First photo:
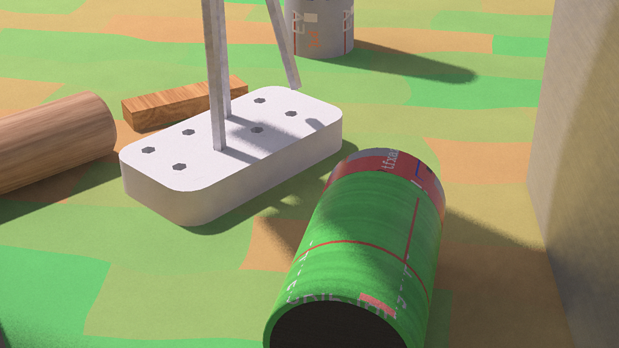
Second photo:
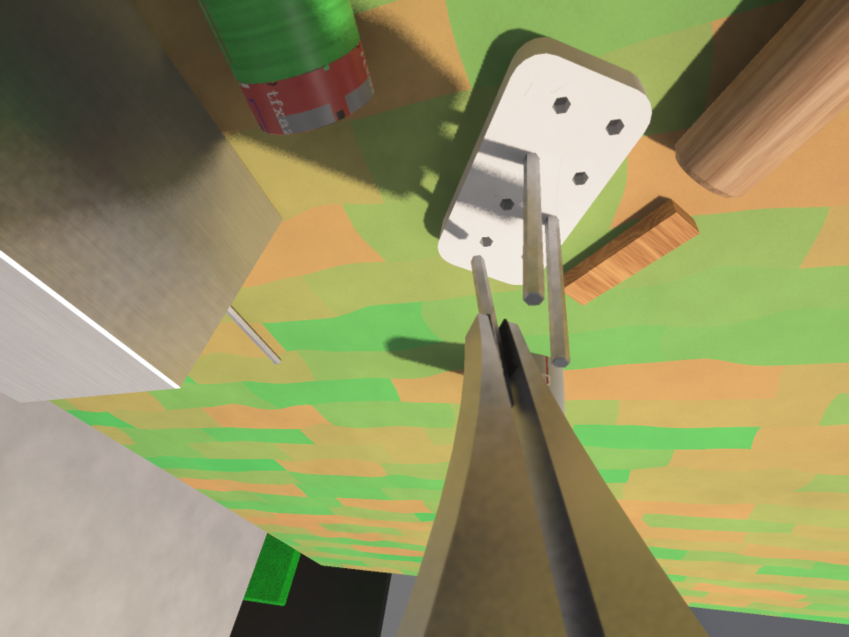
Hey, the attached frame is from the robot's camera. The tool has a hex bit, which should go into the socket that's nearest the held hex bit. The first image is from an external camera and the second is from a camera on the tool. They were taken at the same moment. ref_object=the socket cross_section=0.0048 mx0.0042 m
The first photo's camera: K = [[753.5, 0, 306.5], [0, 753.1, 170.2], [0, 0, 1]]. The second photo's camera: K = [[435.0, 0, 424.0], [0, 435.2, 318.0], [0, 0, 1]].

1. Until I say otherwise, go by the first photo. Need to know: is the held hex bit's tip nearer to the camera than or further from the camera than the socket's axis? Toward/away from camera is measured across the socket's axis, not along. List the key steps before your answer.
The first photo: tip at (295, 87), socket at (291, 113)
The second photo: tip at (477, 260), socket at (486, 241)
Let g be the gap along the axis, d the offset away from the first photo's camera, and s the offset to the right in the first photo
s ≈ 1.8 mm
In the first photo it looks 8.8 mm out along the axis: 0.9 g + 0.44 d = 8.8
In the second photo it looks -2.3 mm across the axis (right is positive): 0.43 d - 0.9 s = -2.3
Solving: g = 10.6 mm, d = -1.6 mm
So: Nearer
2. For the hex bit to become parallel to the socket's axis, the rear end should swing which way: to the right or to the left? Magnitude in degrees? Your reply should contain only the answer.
Right, 12°
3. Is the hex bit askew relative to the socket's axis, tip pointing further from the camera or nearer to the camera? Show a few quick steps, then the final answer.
If it were straight, the hex bit would be seen about 66° from end-on
It's seen about 61° from end-on
Its rear end leans 66 - 61 = 5° nearer to the camera, so its tip points further from the camera
So: Further
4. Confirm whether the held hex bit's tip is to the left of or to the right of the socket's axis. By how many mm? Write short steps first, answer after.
Tip at (295, 87), socket at (291, 113)
Gap along the axis ≈ 10.7 mm
Pushed straight in, it lands at (296, 115)
Its miss has a component of 5.2 px to the right
Scale that way ≈ 2.9 px/mm
Offset = 5.2 / 2.9 = 1.8 mm
So: Right, 1.8 mm
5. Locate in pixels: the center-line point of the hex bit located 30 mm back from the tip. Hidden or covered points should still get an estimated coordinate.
(273, 6)
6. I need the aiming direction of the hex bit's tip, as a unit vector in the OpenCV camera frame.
[0.22, 0.78, 0.58]
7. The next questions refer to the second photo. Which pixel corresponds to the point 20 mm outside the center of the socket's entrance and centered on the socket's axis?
(482, 281)
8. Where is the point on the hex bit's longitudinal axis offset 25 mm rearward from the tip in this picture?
(485, 305)
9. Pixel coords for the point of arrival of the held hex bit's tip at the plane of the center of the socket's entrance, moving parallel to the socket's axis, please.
(479, 239)
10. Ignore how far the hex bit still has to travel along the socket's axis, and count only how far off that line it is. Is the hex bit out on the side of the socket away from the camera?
No
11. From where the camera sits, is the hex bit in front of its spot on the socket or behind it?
in front
